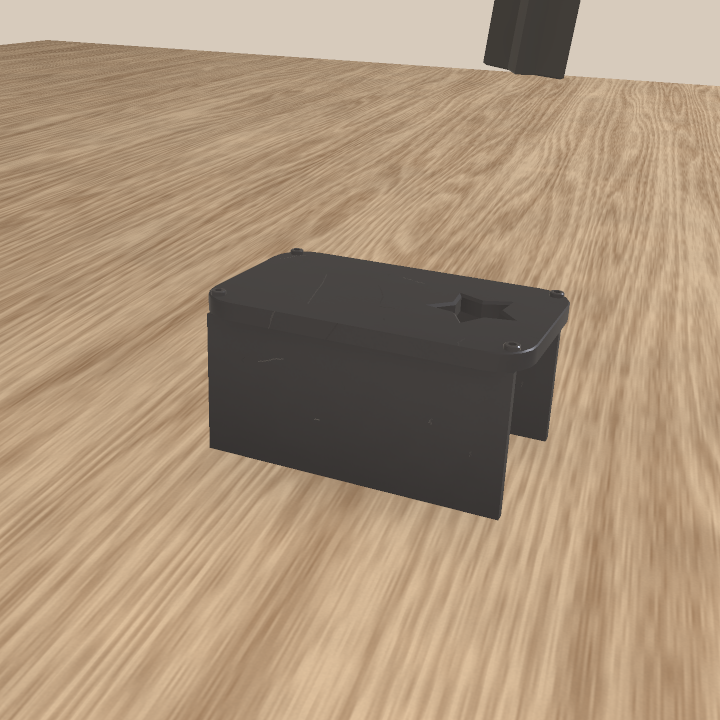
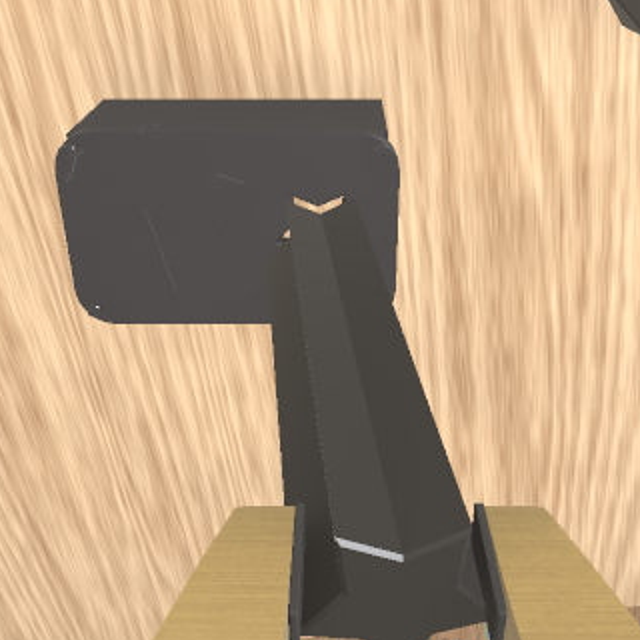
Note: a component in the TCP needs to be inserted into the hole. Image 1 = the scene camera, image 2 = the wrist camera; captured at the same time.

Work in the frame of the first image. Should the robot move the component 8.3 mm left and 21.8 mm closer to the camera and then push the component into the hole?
Not yet. Swing the component's back end 6° left, pivoting on its tip. Then make that move, and push it straight in.
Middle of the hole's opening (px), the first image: [475, 308]
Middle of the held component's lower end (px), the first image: [526, 71]
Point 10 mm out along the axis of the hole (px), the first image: [477, 275]
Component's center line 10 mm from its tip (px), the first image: [533, 35]
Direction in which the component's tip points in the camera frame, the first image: [-0.13, 0.90, 0.42]
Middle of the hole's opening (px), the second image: [318, 230]
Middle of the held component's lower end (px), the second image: [320, 242]
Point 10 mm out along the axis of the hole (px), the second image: [317, 242]
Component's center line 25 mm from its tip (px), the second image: [331, 292]
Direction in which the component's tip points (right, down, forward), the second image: [-0.11, -0.49, 0.87]
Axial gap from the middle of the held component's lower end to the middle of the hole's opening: 66.4 mm
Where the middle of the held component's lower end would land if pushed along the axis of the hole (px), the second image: [325, 155]
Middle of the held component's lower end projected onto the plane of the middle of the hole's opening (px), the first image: [504, 288]
